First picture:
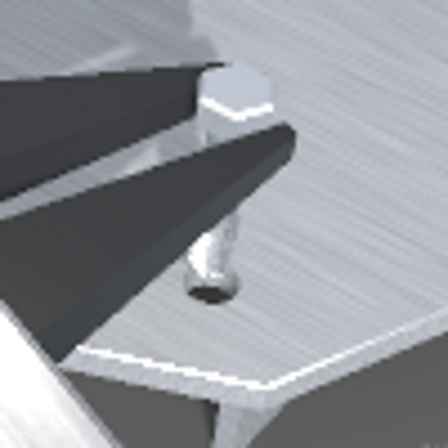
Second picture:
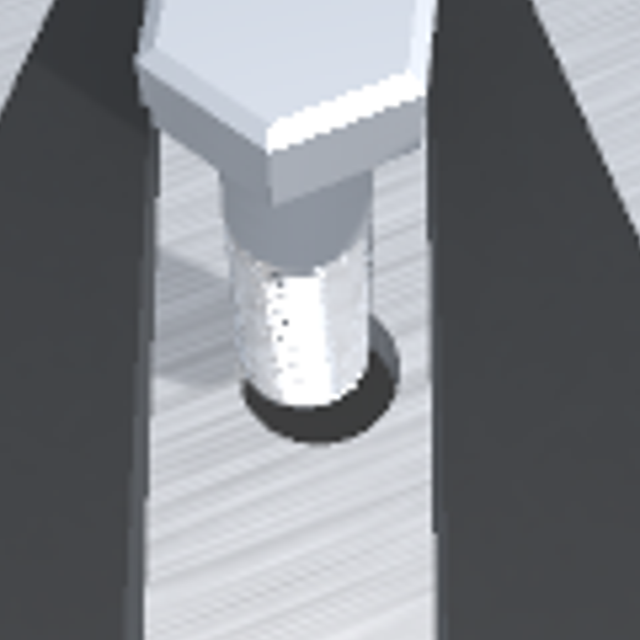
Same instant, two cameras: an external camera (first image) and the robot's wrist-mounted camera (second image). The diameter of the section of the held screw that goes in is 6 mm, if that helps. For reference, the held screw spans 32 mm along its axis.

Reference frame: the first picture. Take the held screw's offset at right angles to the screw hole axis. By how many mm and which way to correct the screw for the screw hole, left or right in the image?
0.7 mm right
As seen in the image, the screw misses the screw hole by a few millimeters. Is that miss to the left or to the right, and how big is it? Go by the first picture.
To the left, 0.7 mm
